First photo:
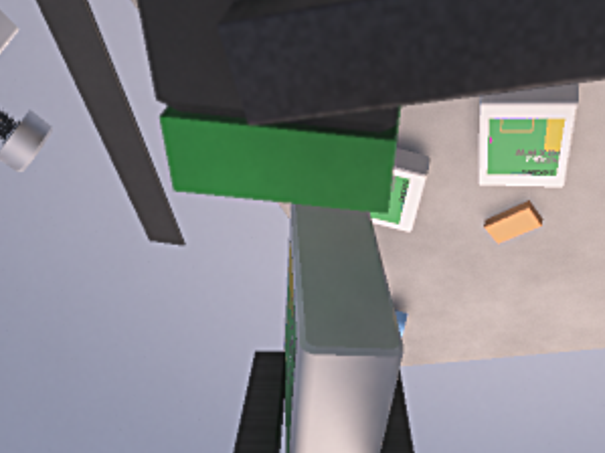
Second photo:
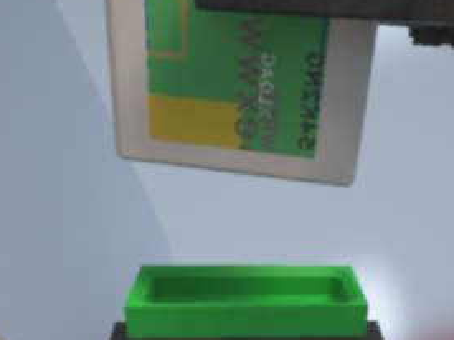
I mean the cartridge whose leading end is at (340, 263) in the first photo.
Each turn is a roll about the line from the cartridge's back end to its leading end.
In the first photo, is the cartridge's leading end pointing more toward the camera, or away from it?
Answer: toward
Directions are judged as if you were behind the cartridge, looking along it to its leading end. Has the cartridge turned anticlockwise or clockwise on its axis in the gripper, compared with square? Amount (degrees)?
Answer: clockwise, 5 degrees
